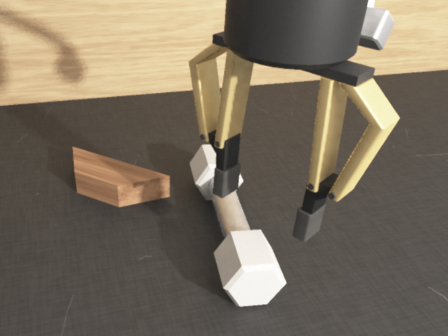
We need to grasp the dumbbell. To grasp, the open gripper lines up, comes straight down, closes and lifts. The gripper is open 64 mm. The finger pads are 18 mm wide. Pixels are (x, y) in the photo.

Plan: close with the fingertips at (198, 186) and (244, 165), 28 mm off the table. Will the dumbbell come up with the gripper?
No.
